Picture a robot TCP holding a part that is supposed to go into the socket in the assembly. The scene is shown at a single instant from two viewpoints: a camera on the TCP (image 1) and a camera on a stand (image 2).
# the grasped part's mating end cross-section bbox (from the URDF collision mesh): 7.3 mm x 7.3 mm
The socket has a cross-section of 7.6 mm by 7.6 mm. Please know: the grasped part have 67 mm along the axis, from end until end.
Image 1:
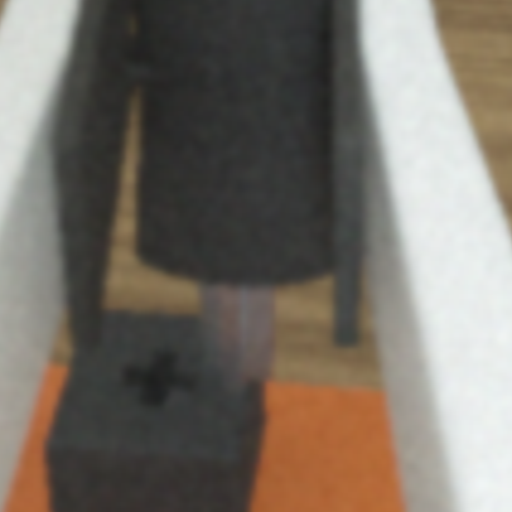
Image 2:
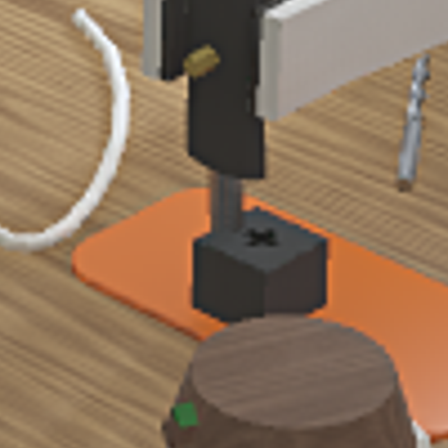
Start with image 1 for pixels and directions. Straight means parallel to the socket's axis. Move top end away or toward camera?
toward
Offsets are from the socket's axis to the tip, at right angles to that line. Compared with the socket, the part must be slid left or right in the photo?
Left
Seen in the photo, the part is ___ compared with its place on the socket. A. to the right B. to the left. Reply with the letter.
A
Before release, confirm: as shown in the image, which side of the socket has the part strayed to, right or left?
Right
